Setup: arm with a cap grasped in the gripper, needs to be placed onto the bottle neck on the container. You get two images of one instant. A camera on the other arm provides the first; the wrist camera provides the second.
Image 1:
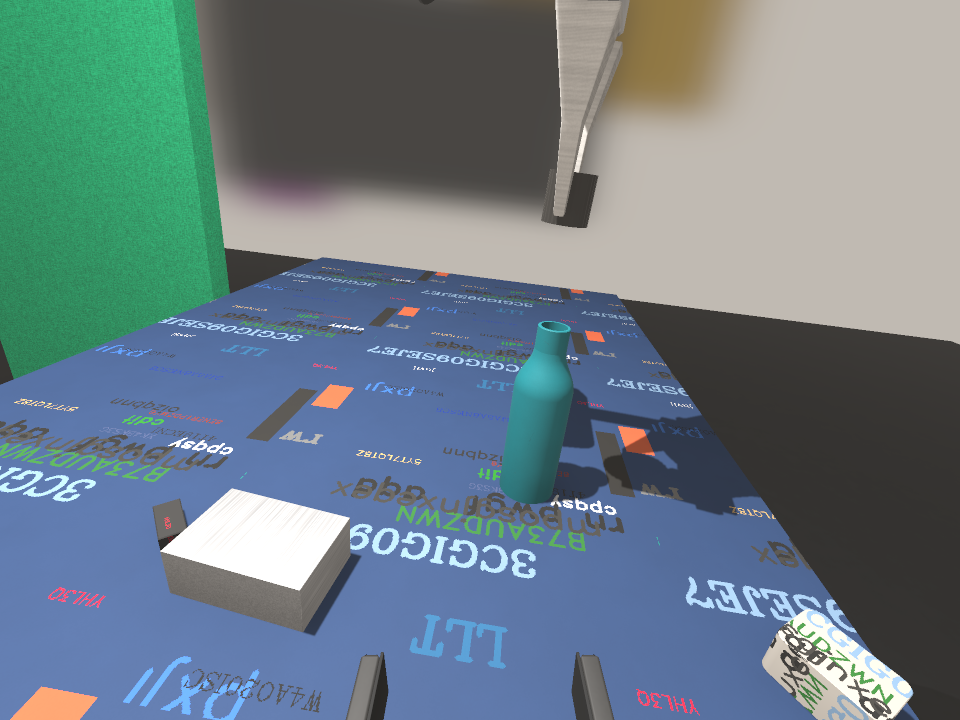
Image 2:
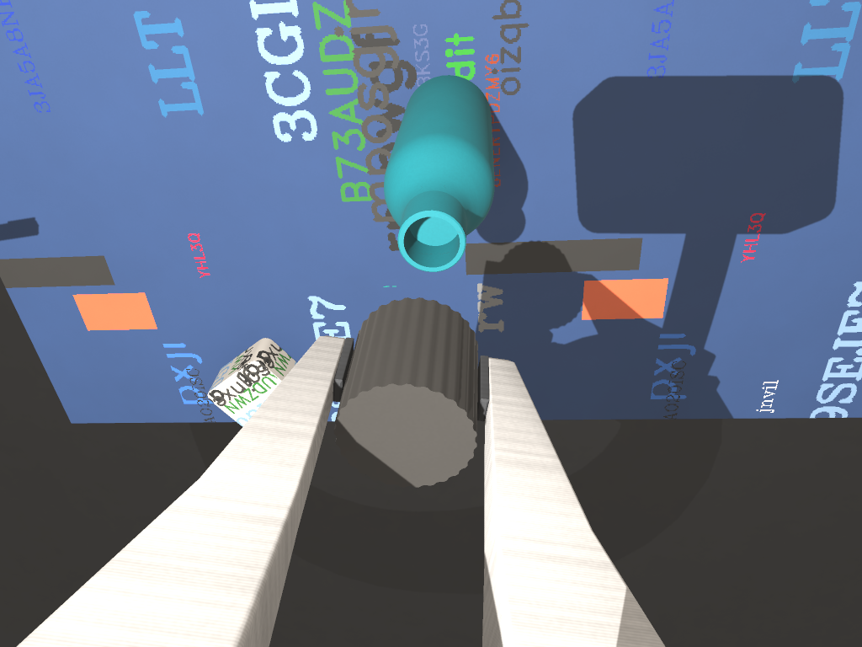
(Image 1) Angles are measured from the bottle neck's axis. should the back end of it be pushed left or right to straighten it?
left
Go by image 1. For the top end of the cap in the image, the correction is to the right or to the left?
left
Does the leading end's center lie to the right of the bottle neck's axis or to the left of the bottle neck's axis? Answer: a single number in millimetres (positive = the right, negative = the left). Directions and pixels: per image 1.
-5.7
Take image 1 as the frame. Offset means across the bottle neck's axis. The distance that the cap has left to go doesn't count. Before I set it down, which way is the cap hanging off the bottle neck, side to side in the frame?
Left
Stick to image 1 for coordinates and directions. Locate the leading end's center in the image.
(563, 223)
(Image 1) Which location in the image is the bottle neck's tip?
(554, 326)
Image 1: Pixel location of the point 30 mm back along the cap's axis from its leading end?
(573, 173)
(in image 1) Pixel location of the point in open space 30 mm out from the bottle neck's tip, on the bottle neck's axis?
(562, 284)
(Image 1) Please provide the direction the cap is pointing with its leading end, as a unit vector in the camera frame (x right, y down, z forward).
[-0.13, 0.91, 0.40]
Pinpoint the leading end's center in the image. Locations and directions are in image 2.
(417, 348)
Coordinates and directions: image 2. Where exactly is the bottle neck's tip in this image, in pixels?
(431, 242)
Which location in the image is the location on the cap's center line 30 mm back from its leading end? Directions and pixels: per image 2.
(405, 436)
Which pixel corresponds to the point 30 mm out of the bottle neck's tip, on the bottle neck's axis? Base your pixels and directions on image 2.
(425, 288)
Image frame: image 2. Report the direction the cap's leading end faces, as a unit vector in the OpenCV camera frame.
[0.07, -0.57, 0.82]
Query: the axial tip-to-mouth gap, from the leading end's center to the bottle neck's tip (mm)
68.3 mm
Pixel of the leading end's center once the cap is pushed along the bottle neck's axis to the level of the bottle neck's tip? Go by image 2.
(433, 227)
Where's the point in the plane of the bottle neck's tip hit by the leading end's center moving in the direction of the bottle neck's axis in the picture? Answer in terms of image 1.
(546, 324)
